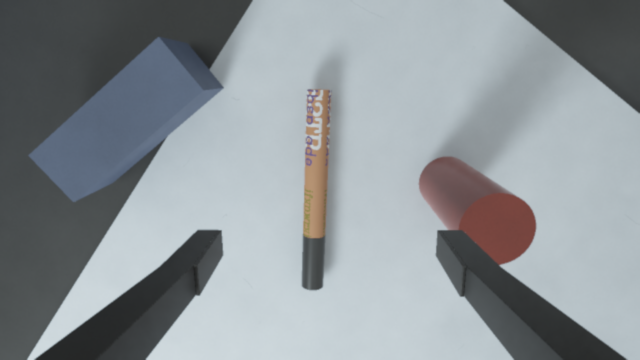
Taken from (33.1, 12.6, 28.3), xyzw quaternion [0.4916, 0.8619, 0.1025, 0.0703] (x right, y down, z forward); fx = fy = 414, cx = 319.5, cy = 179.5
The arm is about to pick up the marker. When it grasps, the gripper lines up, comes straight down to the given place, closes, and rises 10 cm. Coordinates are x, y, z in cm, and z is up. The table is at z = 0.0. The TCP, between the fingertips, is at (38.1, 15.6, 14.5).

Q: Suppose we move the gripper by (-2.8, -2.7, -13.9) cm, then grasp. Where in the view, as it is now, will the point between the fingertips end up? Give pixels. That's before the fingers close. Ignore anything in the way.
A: (314, 106)

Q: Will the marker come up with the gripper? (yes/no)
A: yes
